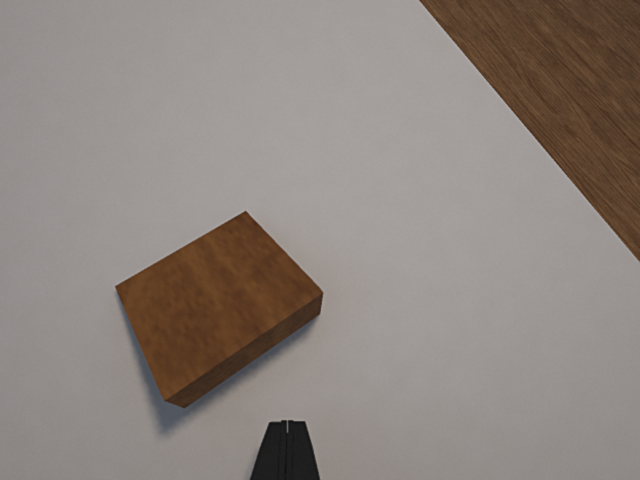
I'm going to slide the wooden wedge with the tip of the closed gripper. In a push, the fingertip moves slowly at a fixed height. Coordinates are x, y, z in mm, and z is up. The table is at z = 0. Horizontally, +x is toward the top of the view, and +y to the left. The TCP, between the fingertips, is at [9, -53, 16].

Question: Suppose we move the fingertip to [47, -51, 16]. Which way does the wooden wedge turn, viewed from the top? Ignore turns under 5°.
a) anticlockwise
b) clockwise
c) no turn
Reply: a

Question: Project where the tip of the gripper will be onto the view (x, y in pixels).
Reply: [284, 303]
